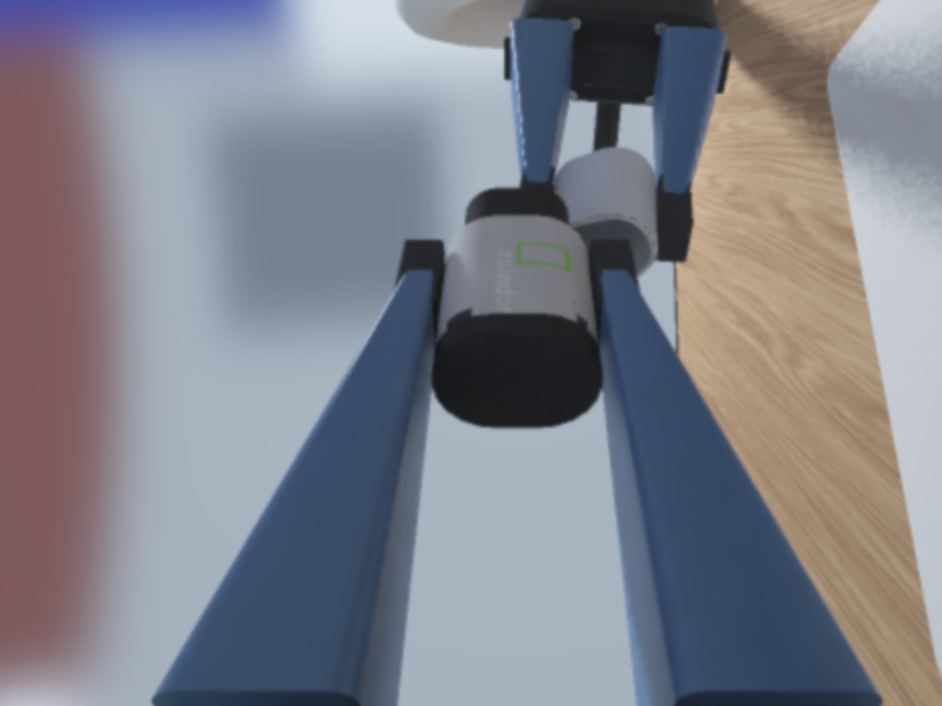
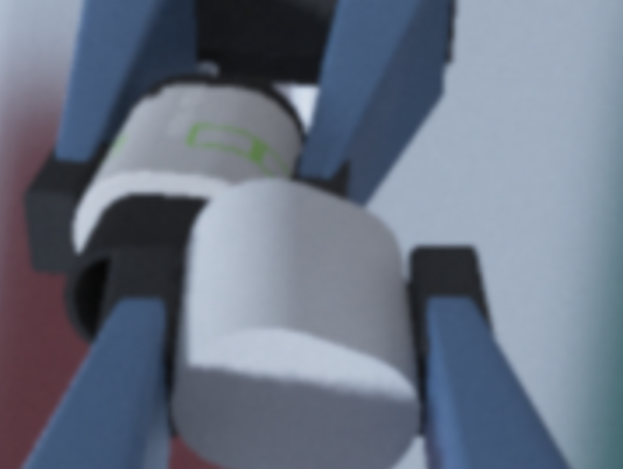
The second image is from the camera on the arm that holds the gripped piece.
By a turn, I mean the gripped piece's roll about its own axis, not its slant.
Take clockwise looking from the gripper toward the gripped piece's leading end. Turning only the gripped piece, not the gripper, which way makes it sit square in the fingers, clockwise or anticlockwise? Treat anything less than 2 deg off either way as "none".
anticlockwise
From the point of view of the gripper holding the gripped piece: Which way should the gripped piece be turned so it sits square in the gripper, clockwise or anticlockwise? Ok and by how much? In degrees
25 deg anticlockwise
